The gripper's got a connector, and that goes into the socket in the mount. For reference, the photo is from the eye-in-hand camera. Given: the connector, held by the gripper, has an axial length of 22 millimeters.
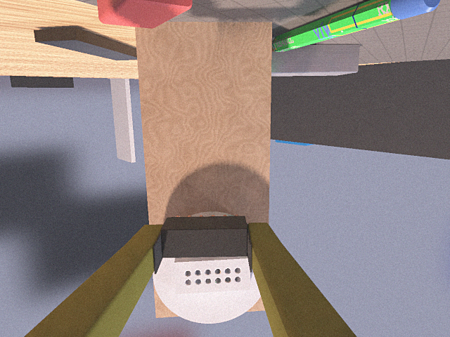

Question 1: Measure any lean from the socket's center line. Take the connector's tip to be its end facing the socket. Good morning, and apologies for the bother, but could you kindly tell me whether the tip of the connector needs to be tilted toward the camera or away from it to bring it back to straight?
Toward
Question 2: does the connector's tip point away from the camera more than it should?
yes
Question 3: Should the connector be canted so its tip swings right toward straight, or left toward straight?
Left
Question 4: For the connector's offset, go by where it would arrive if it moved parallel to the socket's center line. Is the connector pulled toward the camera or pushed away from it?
pulled
